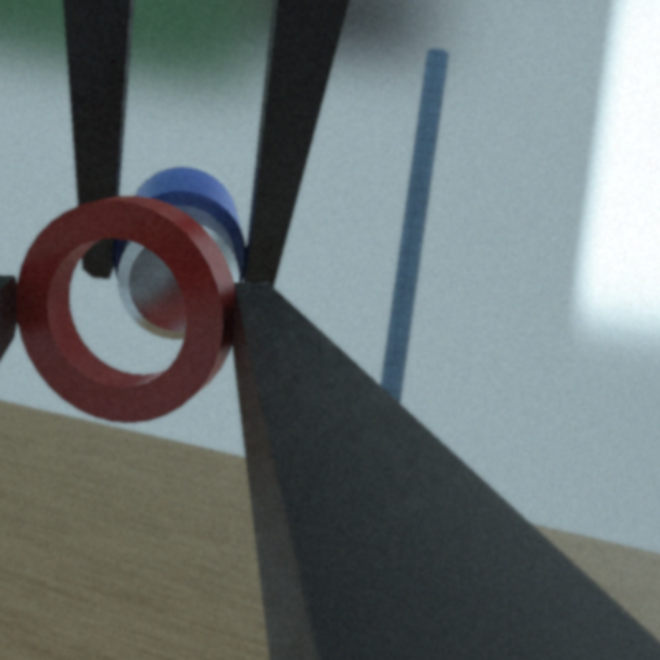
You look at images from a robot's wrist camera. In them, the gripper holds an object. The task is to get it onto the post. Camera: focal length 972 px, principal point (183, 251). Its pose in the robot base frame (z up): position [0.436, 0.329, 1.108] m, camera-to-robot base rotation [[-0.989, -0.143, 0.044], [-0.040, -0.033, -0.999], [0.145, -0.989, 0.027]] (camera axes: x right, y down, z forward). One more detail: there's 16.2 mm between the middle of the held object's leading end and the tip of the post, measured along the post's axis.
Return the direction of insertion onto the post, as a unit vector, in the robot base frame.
[0.06, -0.97, 0.21]
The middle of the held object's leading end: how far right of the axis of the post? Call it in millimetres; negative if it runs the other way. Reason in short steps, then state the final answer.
Leading end at (134, 303), post at (178, 283)
Gap along the axis ≈ 16.2 mm
Pushed straight on, it lands at (140, 280)
Its miss has a component of 37.6 px left
Scale that way ≈ 6.03 px/mm
Offset = 37.6 / 6.03 = 6.2 mm
Answer: -6.2
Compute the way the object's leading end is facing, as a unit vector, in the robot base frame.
[-0.28, -0.93, 0.22]
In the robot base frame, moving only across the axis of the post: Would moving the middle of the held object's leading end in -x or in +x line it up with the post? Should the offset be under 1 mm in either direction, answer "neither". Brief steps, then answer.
Move right ≈ 6.2 mm, along [-0.99, -0.03, 0.14]
Move down in the image ≈ 0.6 mm, along [-0.13, -0.22, -0.97]
x: 6.2 × -0.99 + 0.6 × -0.13 = -6.2 mm
Answer: -x
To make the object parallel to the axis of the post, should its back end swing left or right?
Right
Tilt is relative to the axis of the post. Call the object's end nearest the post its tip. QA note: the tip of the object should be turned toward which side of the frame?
Left
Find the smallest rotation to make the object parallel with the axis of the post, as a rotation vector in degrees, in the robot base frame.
[1, 4, 20]
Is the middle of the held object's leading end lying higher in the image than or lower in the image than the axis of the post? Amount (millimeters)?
Higher, 0.6 mm
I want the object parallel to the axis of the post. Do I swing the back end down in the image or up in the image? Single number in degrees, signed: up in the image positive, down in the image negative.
-2
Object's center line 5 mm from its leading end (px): (121, 310)
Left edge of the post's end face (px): (128, 283)
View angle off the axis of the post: 13 degrees
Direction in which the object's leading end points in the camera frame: [0.35, -0.15, 0.92]
